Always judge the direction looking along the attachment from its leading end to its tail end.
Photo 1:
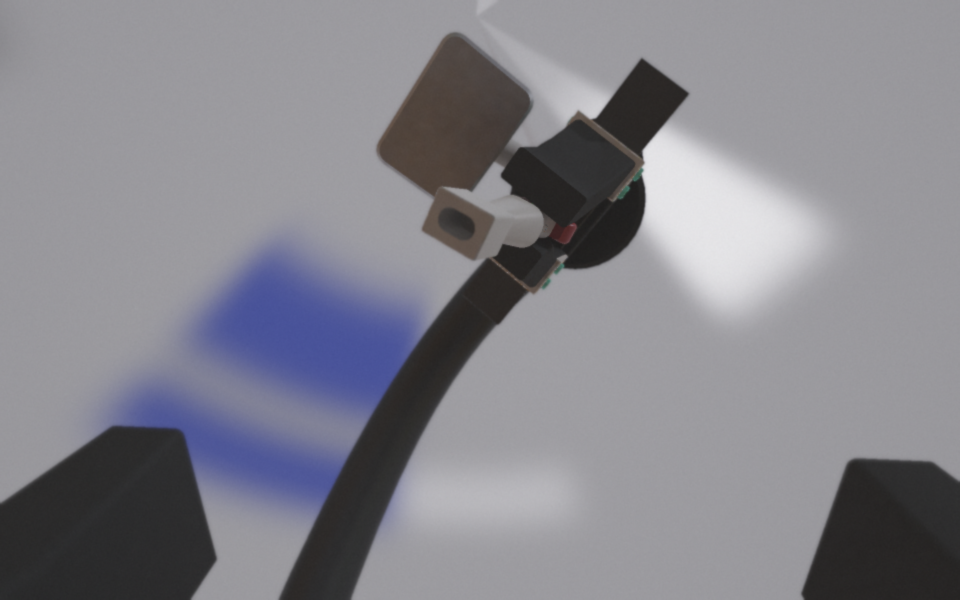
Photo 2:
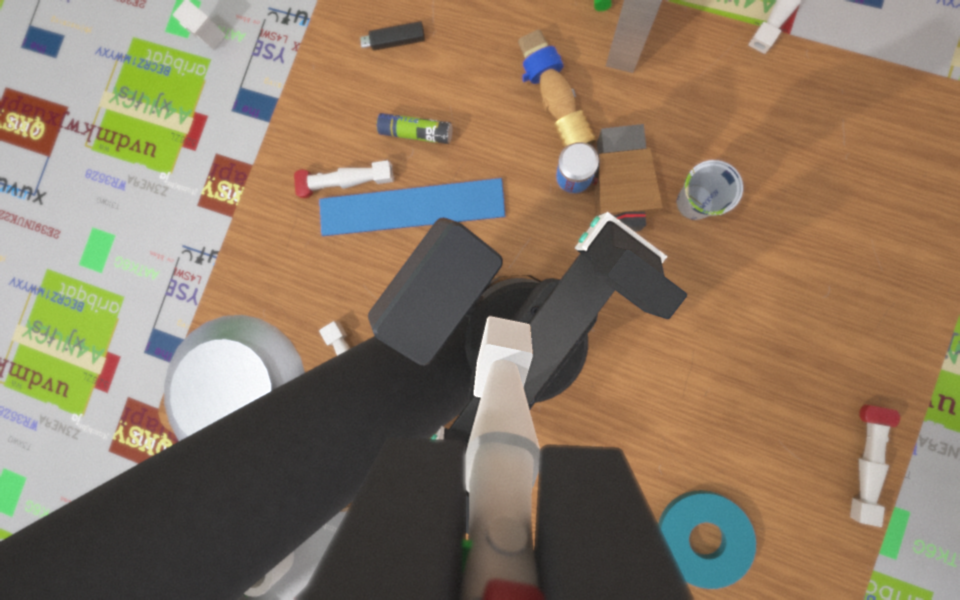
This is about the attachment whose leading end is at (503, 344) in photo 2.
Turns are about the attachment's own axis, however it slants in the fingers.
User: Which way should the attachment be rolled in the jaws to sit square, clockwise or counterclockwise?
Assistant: Clockwise
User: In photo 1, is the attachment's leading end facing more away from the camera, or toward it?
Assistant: Toward
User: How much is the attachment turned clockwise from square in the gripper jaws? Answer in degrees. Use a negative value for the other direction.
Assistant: -11.3
